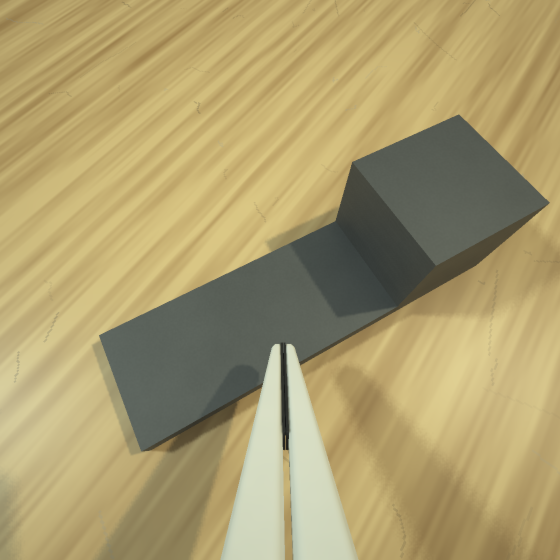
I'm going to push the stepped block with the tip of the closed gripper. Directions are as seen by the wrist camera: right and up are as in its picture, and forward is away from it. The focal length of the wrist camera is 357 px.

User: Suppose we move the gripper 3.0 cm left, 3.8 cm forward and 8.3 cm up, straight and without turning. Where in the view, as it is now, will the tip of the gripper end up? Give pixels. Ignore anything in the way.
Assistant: (211, 132)

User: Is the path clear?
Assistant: Yes

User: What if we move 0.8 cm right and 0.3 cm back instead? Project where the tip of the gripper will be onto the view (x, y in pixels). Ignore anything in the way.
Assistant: (309, 352)

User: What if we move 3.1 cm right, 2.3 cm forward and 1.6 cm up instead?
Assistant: (364, 295)

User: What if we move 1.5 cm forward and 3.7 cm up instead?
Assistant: (282, 237)

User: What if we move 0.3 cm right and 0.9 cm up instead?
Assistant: (293, 321)
